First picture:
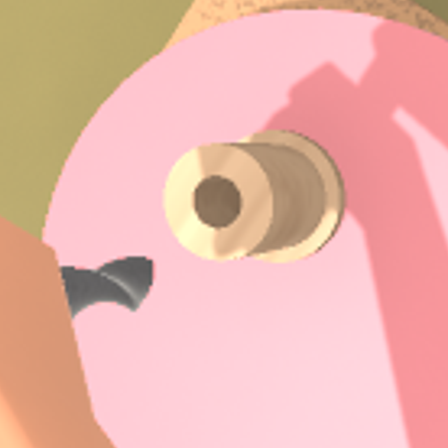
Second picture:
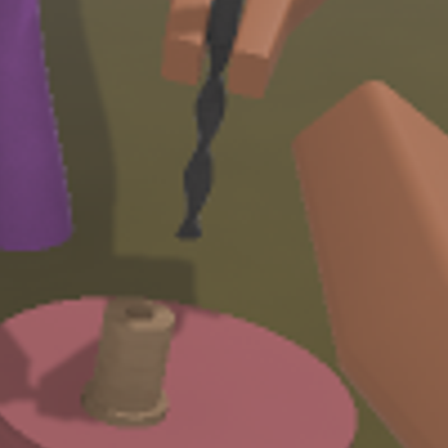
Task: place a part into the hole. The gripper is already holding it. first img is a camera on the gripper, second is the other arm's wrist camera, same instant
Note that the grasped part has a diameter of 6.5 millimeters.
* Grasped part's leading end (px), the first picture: (141, 282)
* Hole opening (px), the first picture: (216, 201)
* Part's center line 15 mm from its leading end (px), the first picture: (79, 294)
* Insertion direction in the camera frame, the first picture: [0.58, 0.06, 0.82]
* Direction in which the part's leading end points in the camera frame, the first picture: [0.57, 0.07, 0.82]
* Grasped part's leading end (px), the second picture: (188, 236)
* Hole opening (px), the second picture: (140, 313)
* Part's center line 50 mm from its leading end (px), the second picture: (225, 15)
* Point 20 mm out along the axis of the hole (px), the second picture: (154, 230)
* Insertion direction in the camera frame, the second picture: [-0.15, 0.94, 0.31]
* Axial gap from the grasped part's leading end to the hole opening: 18 mm
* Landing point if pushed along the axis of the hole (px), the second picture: (174, 308)
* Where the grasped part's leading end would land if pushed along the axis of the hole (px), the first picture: (202, 269)
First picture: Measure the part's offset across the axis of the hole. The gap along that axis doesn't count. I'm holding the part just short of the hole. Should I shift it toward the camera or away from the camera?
I should shift it toward the camera.
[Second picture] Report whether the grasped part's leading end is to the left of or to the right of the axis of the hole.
Right
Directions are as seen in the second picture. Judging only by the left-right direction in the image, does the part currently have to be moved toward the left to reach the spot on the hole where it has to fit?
Yes
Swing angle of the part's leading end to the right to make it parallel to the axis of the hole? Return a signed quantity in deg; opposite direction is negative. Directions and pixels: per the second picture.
-1
